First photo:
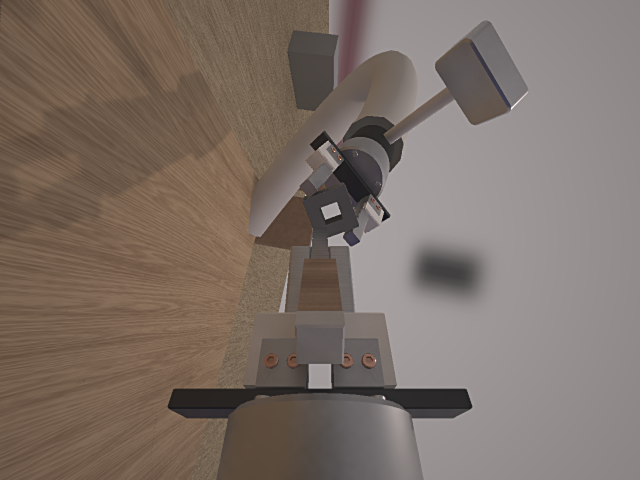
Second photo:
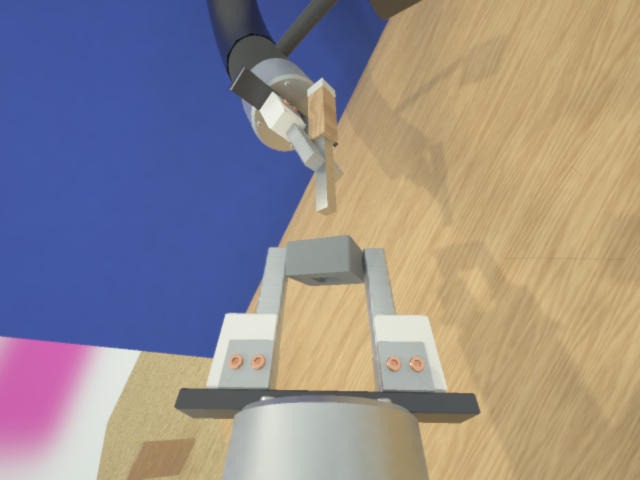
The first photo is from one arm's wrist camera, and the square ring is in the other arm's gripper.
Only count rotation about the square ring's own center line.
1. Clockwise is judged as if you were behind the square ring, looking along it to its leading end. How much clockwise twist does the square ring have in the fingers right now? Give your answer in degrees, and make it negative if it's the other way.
-20

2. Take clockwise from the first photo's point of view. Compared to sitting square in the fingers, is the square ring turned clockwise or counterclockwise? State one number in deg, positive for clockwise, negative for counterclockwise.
20

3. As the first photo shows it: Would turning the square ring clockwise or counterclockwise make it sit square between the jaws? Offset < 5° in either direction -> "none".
Counterclockwise
